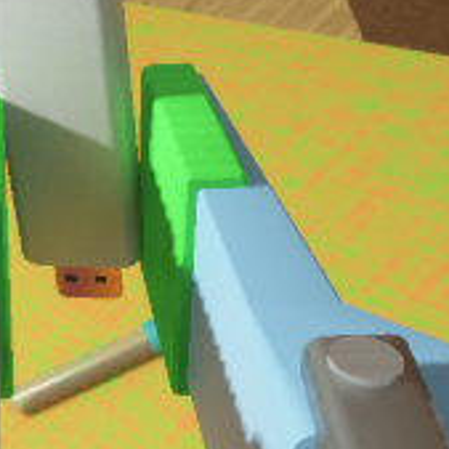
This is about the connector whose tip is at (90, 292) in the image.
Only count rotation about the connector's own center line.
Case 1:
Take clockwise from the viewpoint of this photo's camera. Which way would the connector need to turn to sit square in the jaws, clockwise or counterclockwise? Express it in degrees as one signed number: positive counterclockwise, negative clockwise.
15
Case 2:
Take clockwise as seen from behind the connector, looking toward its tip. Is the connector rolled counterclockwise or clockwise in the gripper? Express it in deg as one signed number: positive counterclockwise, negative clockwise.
-15
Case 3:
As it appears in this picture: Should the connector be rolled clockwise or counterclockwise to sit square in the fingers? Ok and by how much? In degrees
counterclockwise, 15°
